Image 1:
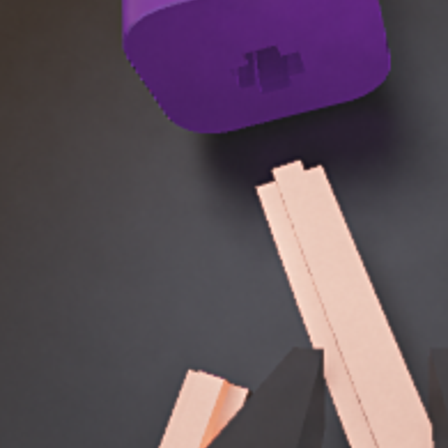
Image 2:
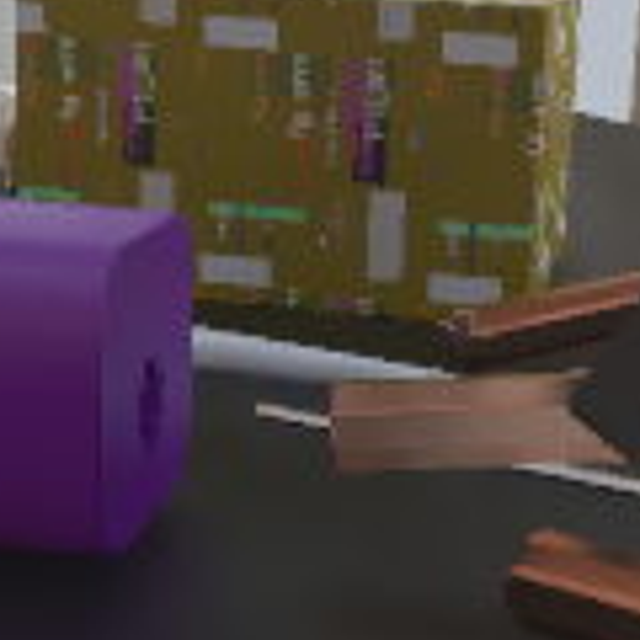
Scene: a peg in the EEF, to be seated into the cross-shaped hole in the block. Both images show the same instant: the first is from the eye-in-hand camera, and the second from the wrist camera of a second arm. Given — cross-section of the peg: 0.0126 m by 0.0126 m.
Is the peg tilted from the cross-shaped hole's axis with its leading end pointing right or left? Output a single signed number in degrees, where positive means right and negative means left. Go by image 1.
-9.8
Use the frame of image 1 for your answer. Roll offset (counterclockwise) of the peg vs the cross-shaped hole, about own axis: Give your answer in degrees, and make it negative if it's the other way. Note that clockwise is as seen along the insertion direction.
-7.0
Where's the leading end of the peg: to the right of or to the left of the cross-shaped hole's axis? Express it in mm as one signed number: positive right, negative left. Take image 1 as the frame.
1.1
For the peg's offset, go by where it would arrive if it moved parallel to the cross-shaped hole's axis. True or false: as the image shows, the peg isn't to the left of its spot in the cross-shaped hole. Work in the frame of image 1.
True
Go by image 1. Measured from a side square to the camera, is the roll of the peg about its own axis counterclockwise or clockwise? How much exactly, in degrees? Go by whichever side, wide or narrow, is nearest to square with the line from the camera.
Clockwise, 3.9°
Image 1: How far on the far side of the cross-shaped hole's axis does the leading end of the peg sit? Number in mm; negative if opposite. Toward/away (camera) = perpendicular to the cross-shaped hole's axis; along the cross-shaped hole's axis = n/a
0.9
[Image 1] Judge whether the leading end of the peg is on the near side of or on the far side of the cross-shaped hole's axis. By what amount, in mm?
Far side, 0.9 mm
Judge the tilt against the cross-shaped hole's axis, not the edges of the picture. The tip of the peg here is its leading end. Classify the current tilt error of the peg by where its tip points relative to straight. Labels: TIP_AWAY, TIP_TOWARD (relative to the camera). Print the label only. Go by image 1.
TIP_AWAY
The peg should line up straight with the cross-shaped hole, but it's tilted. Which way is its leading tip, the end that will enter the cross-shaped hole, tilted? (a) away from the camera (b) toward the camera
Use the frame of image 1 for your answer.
a
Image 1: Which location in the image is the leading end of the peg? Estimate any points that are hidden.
(290, 183)
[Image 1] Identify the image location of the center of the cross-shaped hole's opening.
(268, 70)
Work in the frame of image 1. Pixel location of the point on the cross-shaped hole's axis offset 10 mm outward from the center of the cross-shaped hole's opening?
(274, 110)
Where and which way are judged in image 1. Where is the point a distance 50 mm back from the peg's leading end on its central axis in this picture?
(386, 428)
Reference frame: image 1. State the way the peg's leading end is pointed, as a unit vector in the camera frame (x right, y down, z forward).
[-0.35, -0.79, 0.50]
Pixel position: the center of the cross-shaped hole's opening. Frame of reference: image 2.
(151, 405)
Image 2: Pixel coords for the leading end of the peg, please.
(331, 426)
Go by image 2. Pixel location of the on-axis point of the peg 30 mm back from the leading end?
(536, 418)
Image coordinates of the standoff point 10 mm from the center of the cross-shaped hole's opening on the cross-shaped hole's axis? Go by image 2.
(218, 411)
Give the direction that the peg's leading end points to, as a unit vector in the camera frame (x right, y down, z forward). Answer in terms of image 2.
[-1.00, 0.04, -0.08]
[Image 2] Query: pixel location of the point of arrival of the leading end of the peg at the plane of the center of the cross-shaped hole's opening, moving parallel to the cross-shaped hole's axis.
(152, 411)
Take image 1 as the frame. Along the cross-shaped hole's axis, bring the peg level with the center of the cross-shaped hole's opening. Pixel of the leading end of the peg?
(273, 72)
